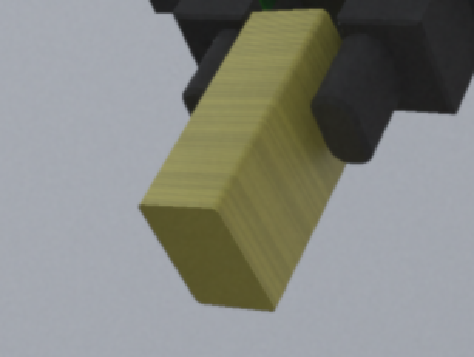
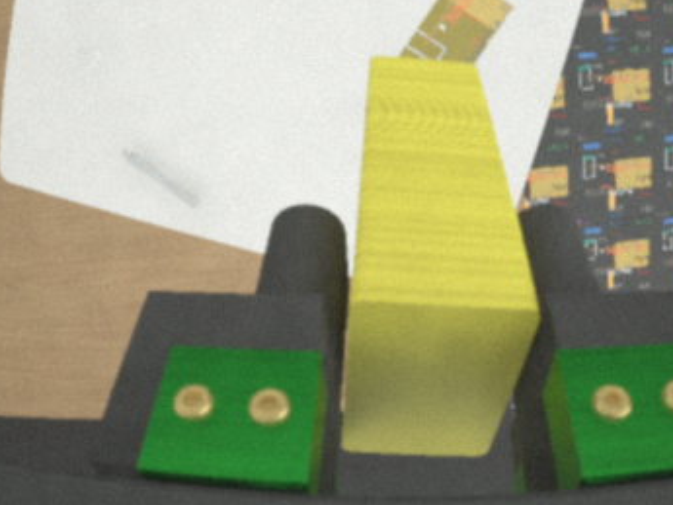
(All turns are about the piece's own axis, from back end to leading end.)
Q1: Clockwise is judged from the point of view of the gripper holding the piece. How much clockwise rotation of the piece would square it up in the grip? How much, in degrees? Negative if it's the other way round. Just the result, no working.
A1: -5
